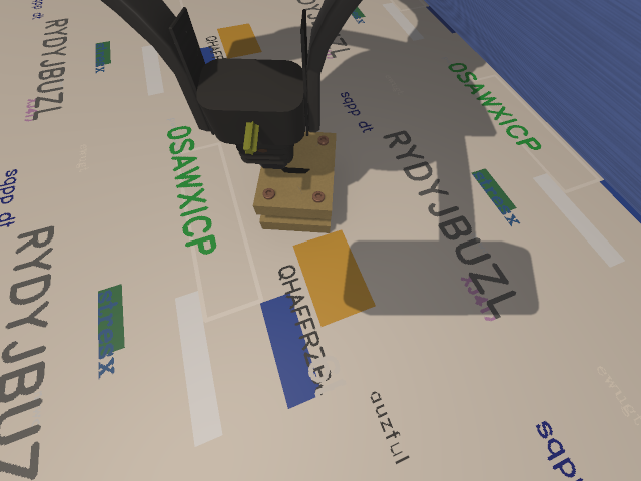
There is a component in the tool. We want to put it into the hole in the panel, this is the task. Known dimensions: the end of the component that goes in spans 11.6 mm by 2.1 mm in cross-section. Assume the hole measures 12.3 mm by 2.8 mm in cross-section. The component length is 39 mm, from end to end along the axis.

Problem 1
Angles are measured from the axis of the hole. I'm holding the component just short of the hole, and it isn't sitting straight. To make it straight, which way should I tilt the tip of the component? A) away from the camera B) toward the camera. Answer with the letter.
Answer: B

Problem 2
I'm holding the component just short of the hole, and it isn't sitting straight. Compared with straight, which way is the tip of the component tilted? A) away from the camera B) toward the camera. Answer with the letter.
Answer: A

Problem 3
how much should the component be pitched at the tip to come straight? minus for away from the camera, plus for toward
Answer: +7°

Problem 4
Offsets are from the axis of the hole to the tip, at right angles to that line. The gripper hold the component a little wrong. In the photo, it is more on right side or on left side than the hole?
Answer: Left side

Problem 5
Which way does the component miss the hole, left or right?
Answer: left

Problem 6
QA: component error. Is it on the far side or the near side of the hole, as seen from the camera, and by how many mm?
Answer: Far side, 2 mm

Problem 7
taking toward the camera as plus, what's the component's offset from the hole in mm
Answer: -2 mm
